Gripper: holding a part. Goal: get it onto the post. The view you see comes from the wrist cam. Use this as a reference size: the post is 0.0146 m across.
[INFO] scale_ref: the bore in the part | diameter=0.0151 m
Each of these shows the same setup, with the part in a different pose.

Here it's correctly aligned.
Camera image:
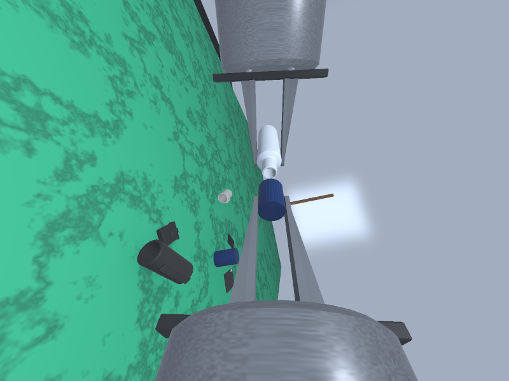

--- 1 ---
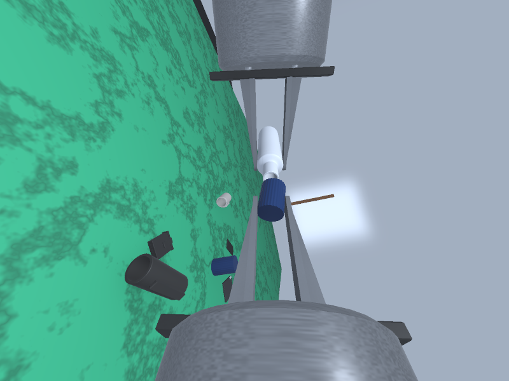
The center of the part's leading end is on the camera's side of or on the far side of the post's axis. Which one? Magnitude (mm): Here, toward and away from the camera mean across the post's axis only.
far side, 0.7 mm

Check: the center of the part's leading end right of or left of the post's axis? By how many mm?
right, 2.0 mm
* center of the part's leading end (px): (273, 186)
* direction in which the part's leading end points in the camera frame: [0.16, -0.71, 0.68]

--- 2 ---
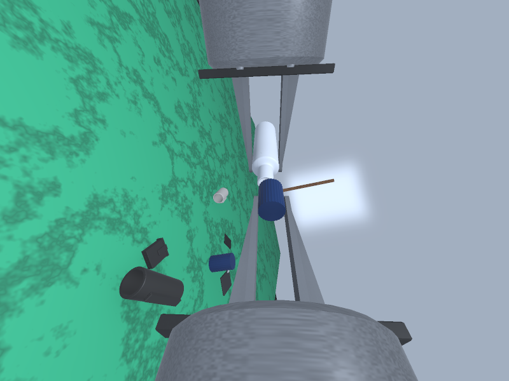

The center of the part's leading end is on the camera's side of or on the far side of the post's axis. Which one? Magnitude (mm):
far side, 1.1 mm

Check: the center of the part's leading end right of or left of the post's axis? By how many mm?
right, 4.2 mm
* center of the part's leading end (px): (270, 188)
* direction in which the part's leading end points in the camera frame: [0.04, -0.61, 0.79]

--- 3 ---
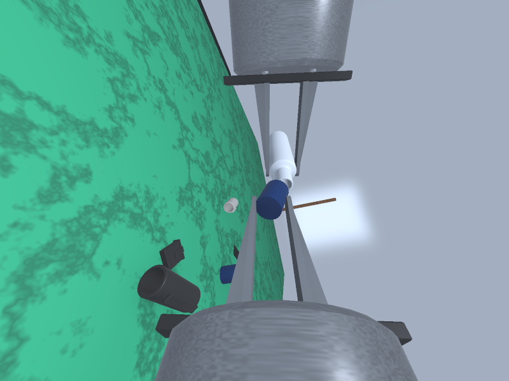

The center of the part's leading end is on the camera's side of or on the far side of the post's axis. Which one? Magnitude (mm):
far side, 1.0 mm

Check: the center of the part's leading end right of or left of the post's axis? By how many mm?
left, 7.4 mm
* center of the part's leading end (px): (276, 190)
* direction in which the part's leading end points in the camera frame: [0.33, -0.47, 0.82]

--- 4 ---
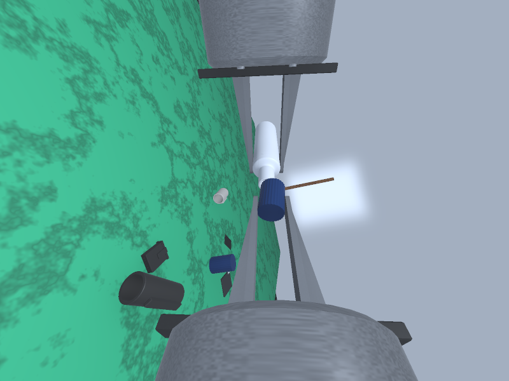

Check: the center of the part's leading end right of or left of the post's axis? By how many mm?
right, 5.1 mm
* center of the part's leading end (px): (272, 187)
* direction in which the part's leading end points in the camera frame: [0.13, -0.69, 0.72]

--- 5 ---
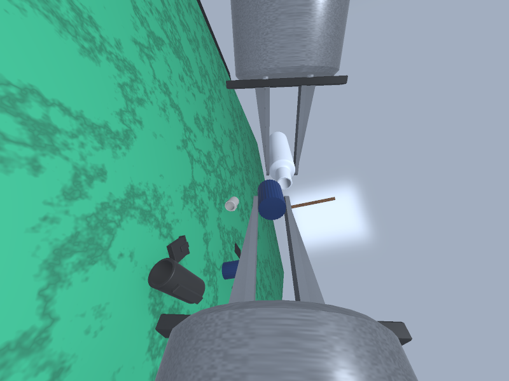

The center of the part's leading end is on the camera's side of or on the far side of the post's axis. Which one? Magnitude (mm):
camera's side, 3.4 mm

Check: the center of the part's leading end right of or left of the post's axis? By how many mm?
left, 13.8 mm
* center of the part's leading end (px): (269, 190)
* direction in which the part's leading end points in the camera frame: [0.00, -0.49, 0.87]

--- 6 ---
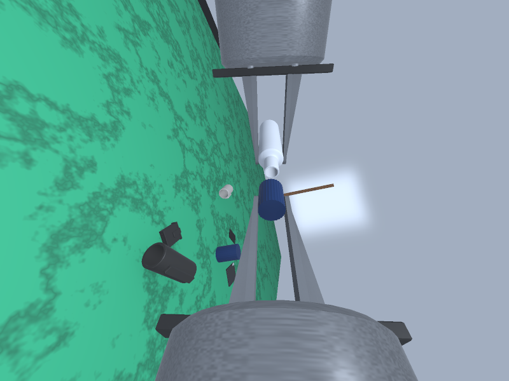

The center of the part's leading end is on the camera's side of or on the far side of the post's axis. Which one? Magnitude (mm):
far side, 0.7 mm

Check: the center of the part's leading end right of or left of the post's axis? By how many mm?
left, 1.5 mm
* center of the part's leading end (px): (270, 188)
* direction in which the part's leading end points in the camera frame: [0.05, -0.57, 0.82]

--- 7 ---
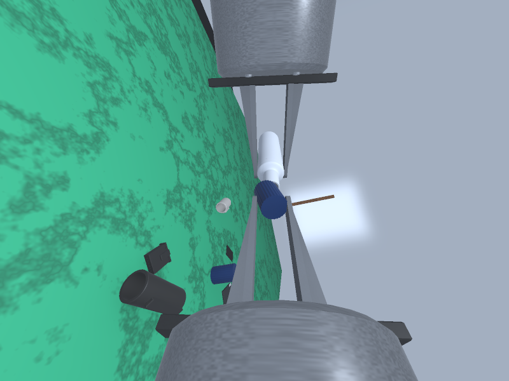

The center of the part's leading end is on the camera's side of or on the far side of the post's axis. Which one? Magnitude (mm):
far side, 1.0 mm

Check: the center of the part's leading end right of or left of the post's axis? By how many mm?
left, 5.2 mm
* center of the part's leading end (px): (265, 191)
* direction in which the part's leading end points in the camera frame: [-0.18, -0.42, 0.89]
